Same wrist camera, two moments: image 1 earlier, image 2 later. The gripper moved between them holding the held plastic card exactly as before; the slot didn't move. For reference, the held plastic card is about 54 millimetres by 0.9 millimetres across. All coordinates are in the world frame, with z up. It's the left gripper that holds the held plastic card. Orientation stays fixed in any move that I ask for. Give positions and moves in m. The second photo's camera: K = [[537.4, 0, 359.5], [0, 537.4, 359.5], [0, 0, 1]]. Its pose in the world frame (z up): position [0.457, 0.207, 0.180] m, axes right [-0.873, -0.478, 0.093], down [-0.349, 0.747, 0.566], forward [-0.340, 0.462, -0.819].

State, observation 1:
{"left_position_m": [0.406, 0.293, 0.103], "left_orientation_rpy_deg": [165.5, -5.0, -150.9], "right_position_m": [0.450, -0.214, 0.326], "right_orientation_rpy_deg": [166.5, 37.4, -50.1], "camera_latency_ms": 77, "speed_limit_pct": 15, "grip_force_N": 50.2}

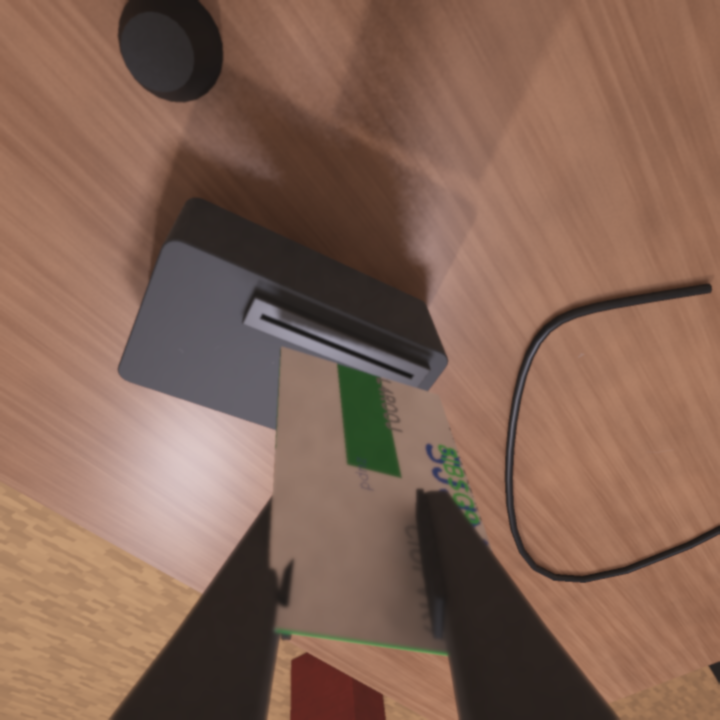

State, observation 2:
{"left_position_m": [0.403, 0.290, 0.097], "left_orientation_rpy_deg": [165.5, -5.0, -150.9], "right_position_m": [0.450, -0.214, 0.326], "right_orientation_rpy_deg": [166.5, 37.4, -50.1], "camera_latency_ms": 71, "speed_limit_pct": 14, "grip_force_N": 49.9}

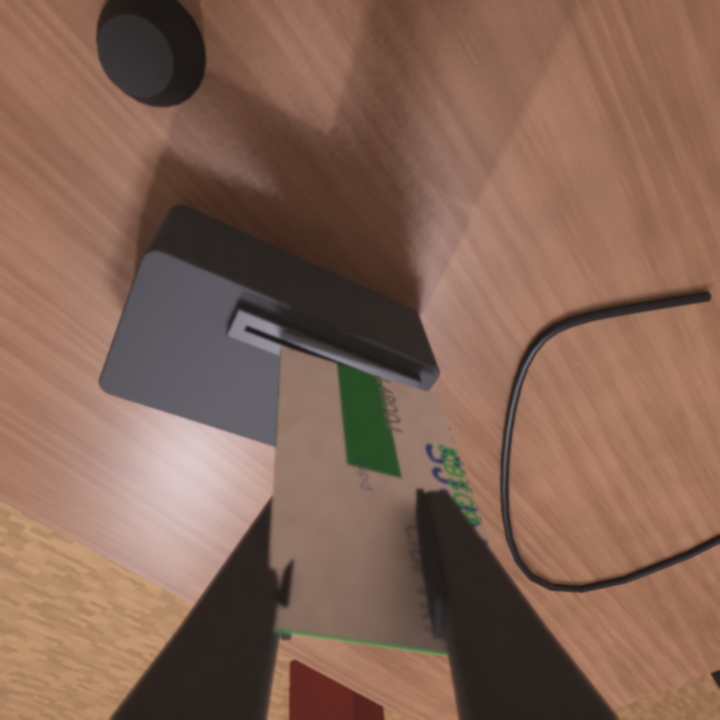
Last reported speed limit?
14%
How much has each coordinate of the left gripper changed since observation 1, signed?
[-0.003, -0.003, -0.006]
